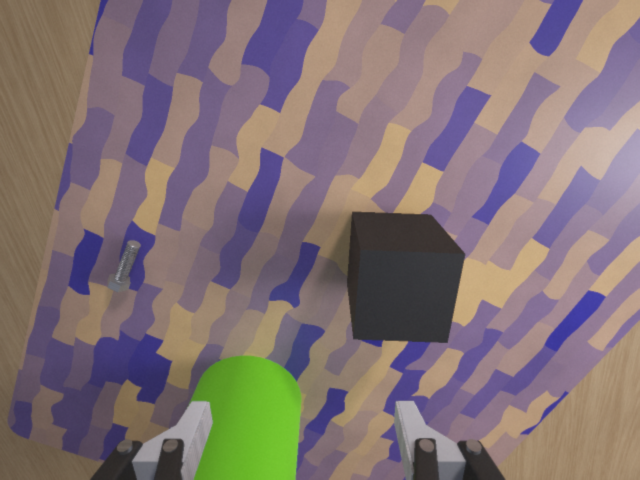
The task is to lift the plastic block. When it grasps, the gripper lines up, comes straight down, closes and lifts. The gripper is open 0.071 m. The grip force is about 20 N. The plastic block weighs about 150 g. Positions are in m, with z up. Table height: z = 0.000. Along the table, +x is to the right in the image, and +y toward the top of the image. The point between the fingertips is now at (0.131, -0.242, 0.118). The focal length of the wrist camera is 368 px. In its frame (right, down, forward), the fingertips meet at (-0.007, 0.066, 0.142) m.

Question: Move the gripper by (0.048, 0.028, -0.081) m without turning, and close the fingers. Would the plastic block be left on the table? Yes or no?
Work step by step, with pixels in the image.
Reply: Open fingertips: (332, 260) and (459, 258)
Their height above the table: 0.037 m
Way in: clear.
The fingers overlap it by 0.025 m from their tips.
Width at the pads: 0.050 m
Once gripped, the pads press on it head-on.
Weight: about 150 g
Center of mass: (395, 271), 0.010 m horizontally from the middle of where it's gripped
The pads can hold that.
Answer: No
